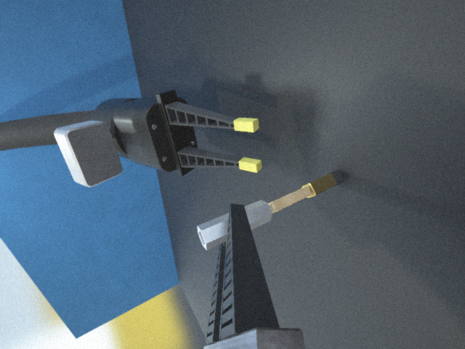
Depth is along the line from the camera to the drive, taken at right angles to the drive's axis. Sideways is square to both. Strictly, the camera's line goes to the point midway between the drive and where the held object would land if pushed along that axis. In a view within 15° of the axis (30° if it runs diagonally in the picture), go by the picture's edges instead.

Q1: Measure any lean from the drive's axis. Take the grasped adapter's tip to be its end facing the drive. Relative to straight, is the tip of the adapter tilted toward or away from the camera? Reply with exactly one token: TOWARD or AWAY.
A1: TOWARD
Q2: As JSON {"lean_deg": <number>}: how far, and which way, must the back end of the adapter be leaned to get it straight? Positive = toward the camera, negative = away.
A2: {"lean_deg": 5}
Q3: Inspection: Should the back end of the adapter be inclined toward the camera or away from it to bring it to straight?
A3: The back end should be inclined 5° toward the camera.
